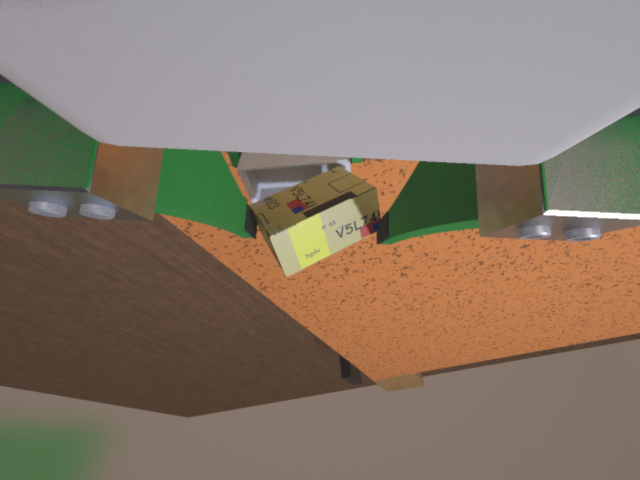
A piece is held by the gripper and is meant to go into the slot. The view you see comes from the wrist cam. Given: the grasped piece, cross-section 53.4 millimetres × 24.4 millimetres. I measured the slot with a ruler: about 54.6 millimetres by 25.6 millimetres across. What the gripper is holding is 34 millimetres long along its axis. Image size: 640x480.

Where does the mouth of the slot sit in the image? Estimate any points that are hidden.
(296,186)

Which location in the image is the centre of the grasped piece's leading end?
(302,204)

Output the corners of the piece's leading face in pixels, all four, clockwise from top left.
(248,204), (340,165), (348,203), (265,242)

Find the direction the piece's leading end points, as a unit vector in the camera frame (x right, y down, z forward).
[-0.43, -0.47, 0.77]

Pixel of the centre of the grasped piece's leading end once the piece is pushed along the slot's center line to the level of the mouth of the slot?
(304,184)

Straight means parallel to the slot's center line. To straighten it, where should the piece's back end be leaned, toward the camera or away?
It should be leaned away from the camera.

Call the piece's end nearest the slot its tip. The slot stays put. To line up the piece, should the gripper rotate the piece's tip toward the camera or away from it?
Rotate the tip 24° toward the camera.

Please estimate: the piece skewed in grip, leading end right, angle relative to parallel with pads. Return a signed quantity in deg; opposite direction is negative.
-26

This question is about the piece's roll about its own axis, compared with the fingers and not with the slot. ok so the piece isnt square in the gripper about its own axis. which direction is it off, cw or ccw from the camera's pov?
ccw

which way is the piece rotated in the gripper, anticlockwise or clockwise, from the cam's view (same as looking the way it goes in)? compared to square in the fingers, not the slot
anticlockwise

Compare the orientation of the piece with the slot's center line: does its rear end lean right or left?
right

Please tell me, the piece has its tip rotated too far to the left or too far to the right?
Too far to the left.

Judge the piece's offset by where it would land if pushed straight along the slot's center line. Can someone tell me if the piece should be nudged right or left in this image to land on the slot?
It should be nudged left.

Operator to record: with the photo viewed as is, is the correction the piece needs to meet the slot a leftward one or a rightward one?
Leftward

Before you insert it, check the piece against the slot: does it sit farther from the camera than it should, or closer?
Closer

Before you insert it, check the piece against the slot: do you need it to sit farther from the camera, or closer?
Farther

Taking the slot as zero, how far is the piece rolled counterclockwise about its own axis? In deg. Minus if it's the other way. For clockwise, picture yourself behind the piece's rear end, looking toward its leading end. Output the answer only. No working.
3

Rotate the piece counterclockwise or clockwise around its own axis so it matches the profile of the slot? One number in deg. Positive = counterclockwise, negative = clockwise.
-3

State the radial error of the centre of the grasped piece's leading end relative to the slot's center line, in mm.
5 mm
